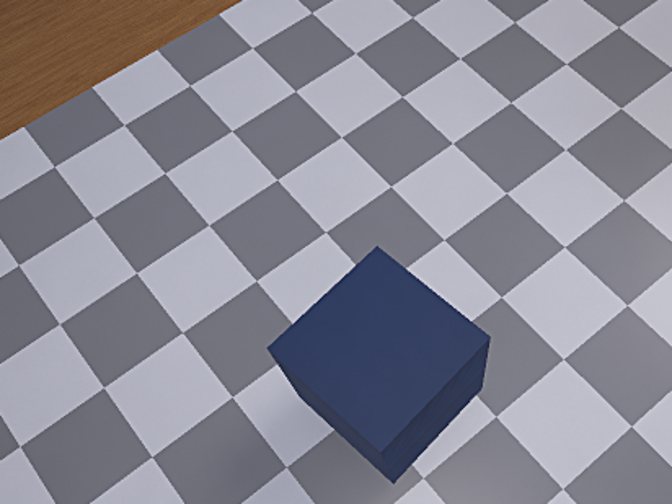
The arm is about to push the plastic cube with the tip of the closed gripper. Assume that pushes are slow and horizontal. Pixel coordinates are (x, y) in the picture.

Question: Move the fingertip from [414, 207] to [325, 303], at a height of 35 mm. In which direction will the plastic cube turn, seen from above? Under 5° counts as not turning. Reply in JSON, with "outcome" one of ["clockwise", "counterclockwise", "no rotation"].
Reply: {"outcome": "counterclockwise"}
